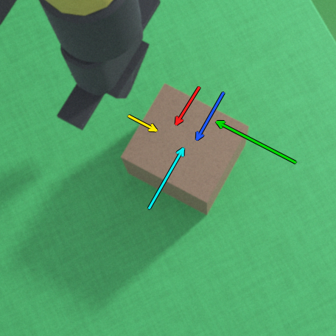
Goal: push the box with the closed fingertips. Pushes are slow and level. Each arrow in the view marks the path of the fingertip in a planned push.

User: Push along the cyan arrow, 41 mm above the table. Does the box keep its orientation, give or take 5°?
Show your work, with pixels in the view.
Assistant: The push goes from (149, 208) to (182, 149).
In the view, it goes mostly up.
The center of mass is at (186, 150). Projected to the push's height, it's at (185, 146).
The push's line passes through the center of mass.
Pushing up, through the center of mass, slides it with almost no turn.
Answer: Yes.
